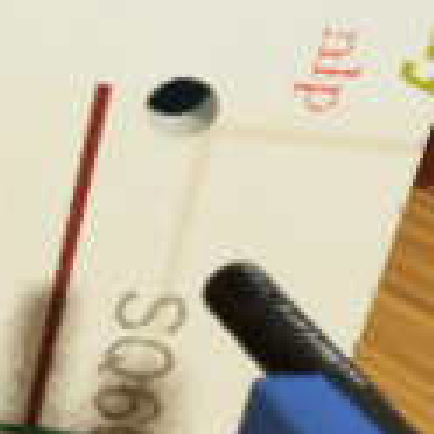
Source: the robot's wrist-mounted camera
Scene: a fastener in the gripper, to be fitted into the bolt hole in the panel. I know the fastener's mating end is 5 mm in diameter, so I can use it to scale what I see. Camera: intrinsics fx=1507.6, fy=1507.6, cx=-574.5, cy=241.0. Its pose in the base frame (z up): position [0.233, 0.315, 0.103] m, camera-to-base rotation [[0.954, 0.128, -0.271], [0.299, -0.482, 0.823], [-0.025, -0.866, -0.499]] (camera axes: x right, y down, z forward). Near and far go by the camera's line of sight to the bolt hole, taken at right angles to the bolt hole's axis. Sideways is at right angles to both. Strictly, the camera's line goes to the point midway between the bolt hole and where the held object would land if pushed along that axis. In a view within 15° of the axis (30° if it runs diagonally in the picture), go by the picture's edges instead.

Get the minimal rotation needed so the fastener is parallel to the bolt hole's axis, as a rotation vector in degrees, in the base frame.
[1, 0, -18]
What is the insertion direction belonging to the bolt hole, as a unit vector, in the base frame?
[0.00, 1.00, 0.00]
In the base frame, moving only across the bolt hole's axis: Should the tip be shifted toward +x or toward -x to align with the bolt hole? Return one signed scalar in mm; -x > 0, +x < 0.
0.8
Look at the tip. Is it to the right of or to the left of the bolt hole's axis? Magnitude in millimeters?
0.1 mm right
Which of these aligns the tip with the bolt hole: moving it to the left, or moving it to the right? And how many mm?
0.1 mm left
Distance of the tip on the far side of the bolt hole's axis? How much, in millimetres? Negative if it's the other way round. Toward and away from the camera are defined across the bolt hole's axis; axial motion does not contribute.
1.6
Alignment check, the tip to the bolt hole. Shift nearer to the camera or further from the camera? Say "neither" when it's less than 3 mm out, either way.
neither
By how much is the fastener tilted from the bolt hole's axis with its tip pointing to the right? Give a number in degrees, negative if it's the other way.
-16
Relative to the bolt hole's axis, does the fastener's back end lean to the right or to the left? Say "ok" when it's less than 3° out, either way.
Right
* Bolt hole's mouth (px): (181, 108)
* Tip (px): (232, 286)
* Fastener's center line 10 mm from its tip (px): (298, 358)
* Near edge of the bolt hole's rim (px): (173, 78)
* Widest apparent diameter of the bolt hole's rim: 76 px
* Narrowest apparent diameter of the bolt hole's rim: 61 px
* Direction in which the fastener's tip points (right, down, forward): [0.00, -0.49, 0.87]
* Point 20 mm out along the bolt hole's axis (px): (209, 207)
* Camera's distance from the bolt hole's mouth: 15.8 cm
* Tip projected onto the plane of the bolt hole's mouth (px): (187, 123)
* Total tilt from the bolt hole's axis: 18°
